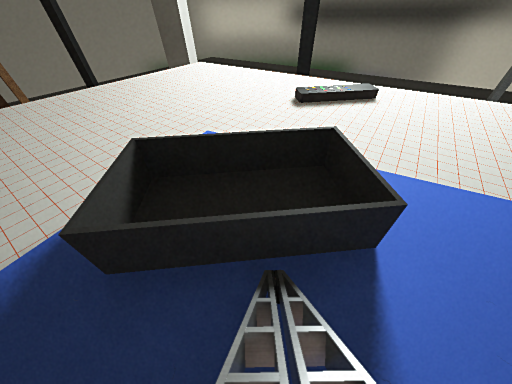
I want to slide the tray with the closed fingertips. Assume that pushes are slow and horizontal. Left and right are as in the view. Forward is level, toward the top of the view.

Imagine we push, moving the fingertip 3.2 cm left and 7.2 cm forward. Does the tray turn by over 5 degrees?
Yes.
